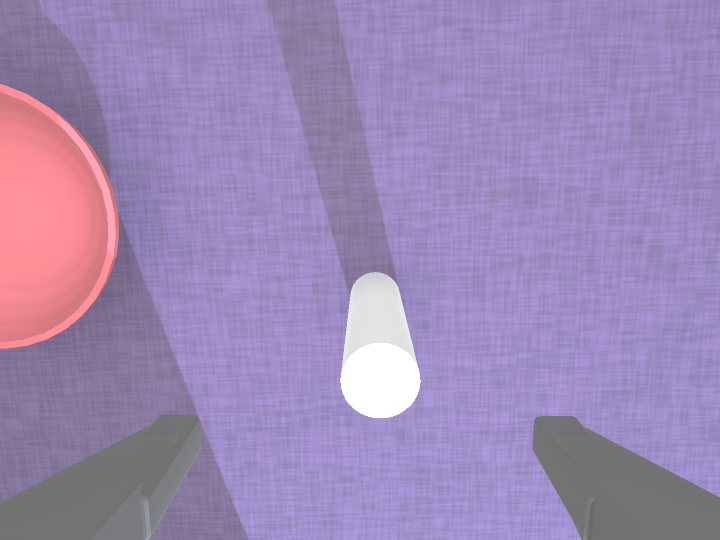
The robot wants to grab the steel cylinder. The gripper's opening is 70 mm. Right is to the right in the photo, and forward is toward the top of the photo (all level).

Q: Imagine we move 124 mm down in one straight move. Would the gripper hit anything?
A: Yes

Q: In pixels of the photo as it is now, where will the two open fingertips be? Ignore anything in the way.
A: [285, 293] and [448, 293]

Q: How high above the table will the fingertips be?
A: 28 mm
